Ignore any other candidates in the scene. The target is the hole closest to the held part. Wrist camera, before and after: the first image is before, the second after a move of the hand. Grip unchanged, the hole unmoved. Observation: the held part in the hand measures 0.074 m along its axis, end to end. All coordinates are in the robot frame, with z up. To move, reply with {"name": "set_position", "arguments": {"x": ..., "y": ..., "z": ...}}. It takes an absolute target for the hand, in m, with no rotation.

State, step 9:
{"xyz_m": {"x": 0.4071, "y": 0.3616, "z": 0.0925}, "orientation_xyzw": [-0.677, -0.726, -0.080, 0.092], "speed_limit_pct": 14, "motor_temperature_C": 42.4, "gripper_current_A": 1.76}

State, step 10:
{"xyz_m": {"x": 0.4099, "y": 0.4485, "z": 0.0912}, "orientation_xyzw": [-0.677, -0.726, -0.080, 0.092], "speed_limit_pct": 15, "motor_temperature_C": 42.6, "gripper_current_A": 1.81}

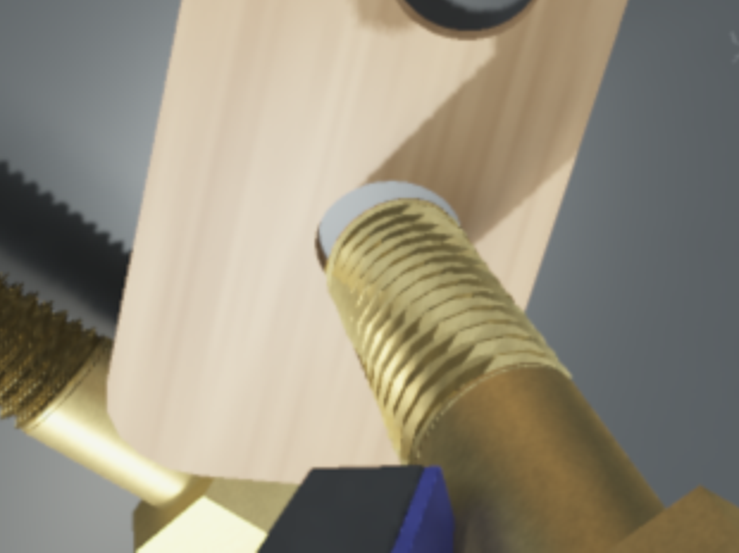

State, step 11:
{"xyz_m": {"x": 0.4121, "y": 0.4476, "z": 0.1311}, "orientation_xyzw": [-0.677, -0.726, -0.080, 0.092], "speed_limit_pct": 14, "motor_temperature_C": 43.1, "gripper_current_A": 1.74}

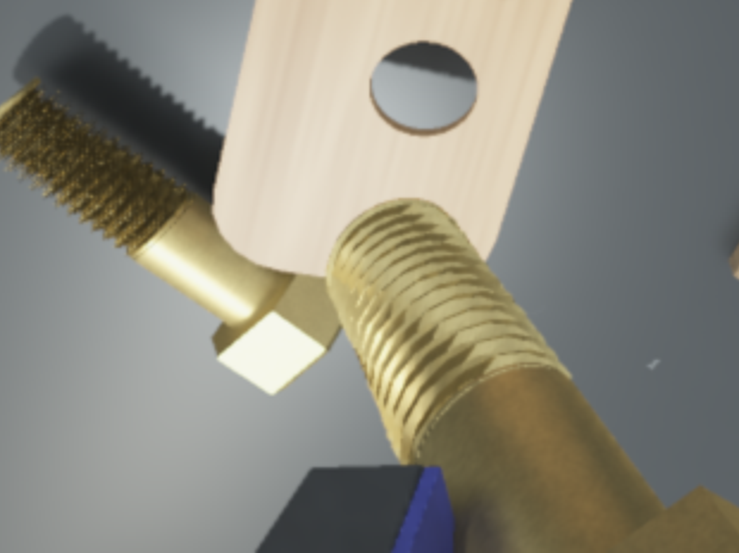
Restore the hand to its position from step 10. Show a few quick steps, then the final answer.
Now at {"x": 0.4121, "y": 0.4476, "z": 0.1311}
Move by {"x": -0.0022, "y": 0.0009, "z": -0.0399}
x: 0.4121 - 0.0022 = 0.4099
y: 0.4476 + 0.0009 = 0.4485
z: 0.1311 - 0.0399 = 0.0912
Answer: {"name": "set_position", "arguments": {"x": 0.4099, "y": 0.4485, "z": 0.0912}}
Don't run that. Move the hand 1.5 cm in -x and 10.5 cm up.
{"name": "set_position", "arguments": {"x": 0.3971, "y": 0.4476, "z": 0.2361}}
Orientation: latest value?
[-0.677, -0.726, -0.080, 0.092]
